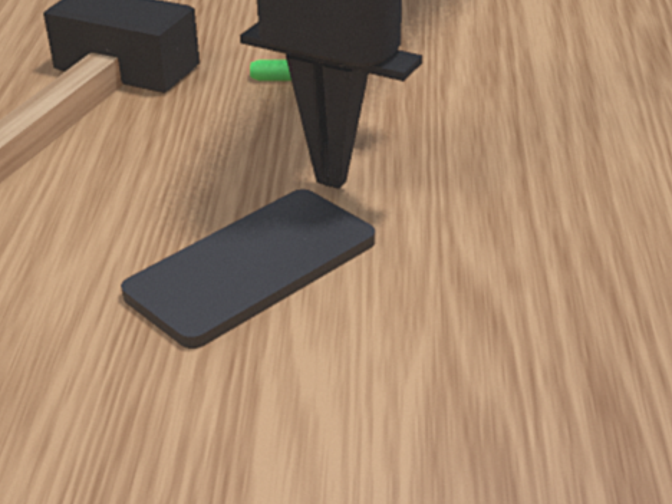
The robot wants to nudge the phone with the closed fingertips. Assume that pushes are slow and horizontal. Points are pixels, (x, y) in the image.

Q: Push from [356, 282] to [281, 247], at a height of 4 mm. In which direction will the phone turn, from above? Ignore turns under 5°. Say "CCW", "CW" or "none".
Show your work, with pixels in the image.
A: In the image, it goes mostly left.
The center of mass is at [251, 262].
The push's line passes above the center of mass.
Pushing left, above the center of mass, turns it counterclockwise.
Answer: CCW
